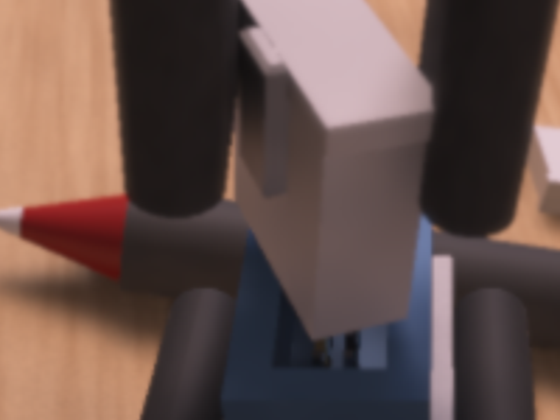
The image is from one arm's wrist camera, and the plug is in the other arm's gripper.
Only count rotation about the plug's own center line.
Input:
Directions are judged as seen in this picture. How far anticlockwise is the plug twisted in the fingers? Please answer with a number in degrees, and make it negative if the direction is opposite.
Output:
22.8

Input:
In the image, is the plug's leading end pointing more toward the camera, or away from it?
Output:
Away
